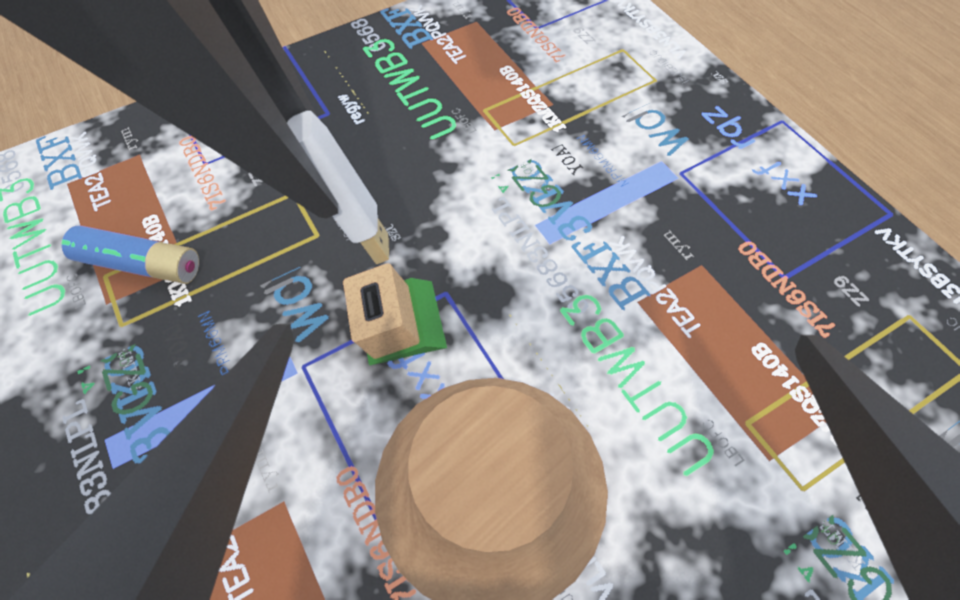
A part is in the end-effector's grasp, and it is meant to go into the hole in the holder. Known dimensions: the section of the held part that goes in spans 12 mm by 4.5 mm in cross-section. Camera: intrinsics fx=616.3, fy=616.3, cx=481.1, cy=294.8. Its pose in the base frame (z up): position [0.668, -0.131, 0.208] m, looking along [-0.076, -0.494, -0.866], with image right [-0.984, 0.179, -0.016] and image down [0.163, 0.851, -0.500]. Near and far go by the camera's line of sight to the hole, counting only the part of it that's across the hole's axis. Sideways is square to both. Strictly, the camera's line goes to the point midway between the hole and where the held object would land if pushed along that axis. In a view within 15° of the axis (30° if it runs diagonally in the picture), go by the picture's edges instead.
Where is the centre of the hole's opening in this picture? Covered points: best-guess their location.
[371, 301]
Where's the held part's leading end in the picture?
[382, 248]
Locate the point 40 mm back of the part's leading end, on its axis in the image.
[315, 152]
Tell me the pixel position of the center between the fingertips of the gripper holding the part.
[331, 189]
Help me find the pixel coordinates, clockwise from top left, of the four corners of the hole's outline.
[362, 289], [375, 284], [381, 314], [367, 319]
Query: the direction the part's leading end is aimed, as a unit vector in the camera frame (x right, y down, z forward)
[0.33, 0.59, 0.74]
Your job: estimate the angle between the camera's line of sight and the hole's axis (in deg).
36.0 degrees
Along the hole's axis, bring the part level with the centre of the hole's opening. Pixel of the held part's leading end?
[412, 285]
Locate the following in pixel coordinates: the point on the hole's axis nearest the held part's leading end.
[337, 266]
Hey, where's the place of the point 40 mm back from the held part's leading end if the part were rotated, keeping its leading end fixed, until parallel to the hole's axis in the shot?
[320, 172]
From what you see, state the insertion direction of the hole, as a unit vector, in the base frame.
[-0.25, -0.01, -0.97]
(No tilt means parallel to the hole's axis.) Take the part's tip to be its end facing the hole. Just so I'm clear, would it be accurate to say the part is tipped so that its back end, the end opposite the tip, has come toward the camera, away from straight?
No
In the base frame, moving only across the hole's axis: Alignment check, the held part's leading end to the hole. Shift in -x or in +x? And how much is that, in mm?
+x, 15.0 mm
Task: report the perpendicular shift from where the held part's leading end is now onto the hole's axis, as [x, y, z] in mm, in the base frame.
[15.0, 1.3, -3.9]
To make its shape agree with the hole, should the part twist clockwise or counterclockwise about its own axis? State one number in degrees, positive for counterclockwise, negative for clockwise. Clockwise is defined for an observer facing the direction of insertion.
2.4
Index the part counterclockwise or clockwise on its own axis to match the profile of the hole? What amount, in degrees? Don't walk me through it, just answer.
counterclockwise, 2.4 degrees
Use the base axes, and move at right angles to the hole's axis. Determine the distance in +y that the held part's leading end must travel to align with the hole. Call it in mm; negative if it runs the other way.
1.3
